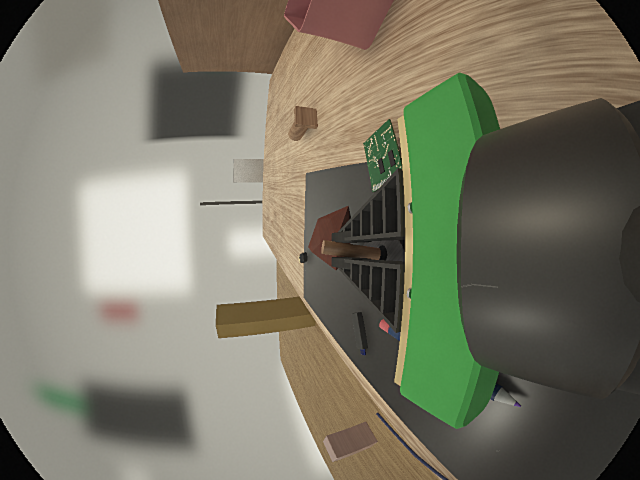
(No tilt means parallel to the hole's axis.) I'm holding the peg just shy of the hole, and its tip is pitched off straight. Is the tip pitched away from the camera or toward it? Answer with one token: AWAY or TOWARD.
TOWARD
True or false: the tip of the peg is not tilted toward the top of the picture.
True
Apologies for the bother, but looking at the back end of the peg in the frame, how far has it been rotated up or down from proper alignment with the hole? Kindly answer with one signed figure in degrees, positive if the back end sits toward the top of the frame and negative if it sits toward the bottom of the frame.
+12°
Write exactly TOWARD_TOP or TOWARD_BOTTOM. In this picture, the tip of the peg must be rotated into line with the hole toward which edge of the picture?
TOWARD_TOP
